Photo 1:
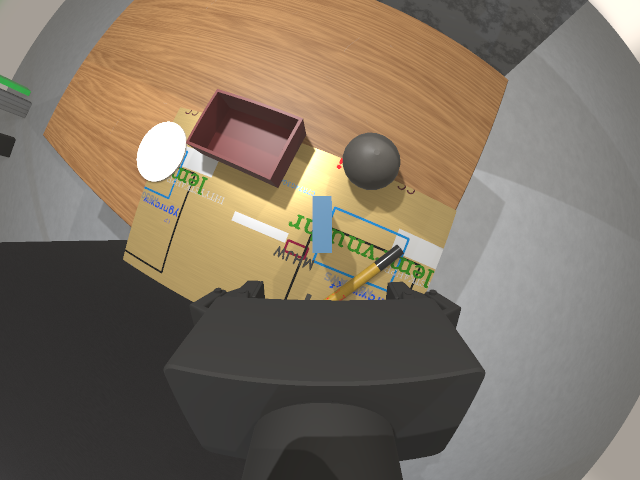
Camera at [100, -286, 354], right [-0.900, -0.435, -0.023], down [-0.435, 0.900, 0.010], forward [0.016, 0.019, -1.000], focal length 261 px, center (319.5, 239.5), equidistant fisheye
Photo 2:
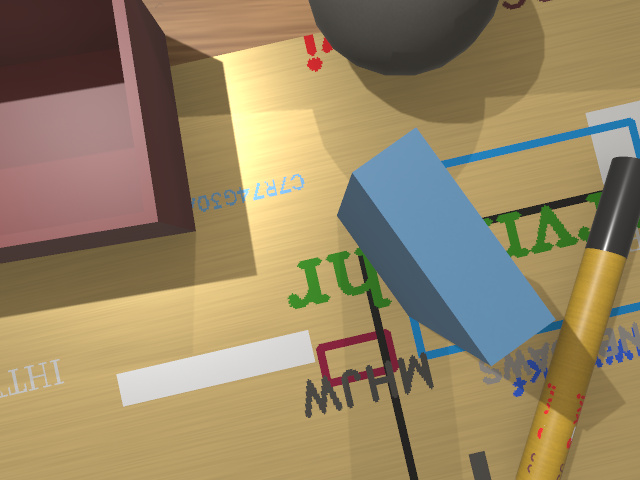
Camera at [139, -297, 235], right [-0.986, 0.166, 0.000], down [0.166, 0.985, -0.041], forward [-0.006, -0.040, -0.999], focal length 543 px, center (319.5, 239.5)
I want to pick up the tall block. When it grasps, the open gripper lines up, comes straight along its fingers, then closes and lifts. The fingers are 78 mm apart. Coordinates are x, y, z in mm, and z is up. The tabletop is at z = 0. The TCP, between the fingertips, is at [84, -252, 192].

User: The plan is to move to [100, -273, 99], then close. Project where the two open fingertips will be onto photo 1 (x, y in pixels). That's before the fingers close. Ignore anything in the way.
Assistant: [281, 249] and [360, 249]

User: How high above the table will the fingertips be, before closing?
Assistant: 99 mm

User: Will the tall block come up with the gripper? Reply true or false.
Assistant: true

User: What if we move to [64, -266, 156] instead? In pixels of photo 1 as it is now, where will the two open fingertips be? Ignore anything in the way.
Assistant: [306, 280] and [405, 280]

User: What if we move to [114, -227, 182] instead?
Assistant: [218, 302] and [328, 307]

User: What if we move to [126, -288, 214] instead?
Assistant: [218, 213] and [357, 213]

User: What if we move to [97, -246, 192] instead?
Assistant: [244, 293] and [364, 296]

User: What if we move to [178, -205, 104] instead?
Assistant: [190, 274] and [259, 277]

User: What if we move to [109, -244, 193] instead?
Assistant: [227, 288] and [346, 292]

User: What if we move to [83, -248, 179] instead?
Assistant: [268, 296] and [380, 297]

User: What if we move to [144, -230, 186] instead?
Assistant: [183, 280] and [287, 285]
